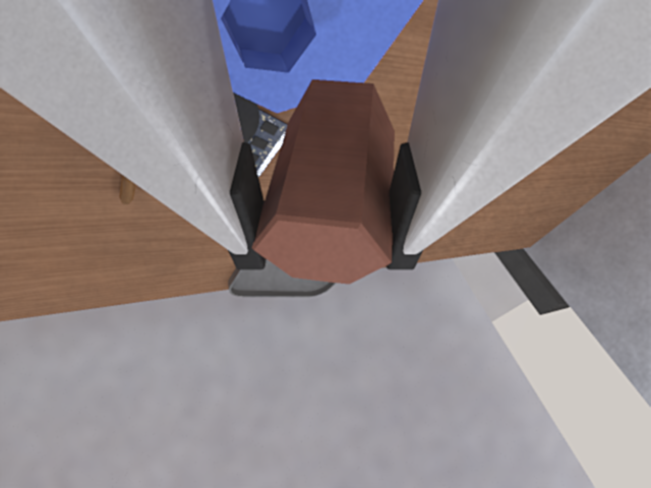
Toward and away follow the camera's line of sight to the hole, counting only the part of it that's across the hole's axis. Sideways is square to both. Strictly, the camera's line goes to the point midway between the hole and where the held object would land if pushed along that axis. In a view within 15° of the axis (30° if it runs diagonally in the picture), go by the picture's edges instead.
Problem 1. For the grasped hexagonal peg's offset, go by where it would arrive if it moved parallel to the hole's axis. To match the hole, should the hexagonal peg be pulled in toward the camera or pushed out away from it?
Pulled in

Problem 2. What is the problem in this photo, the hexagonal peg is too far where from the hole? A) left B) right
B

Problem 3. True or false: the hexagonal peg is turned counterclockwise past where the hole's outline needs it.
True

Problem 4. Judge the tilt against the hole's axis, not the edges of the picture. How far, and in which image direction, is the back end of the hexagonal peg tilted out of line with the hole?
24° to the left

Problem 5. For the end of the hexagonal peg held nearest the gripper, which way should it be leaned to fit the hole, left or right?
right

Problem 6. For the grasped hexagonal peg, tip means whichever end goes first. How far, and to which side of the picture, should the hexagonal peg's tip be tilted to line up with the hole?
24° to the left
